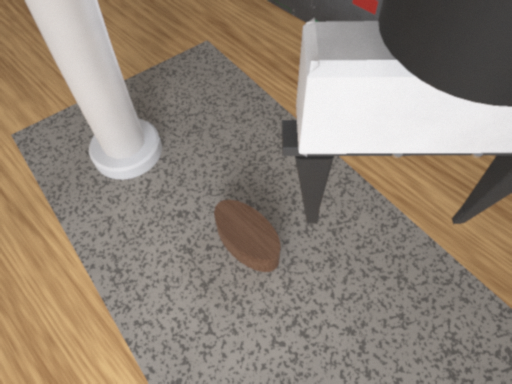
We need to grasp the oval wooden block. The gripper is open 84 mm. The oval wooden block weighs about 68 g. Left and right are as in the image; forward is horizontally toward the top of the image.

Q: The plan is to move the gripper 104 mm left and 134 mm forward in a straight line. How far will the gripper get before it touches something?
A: All the way
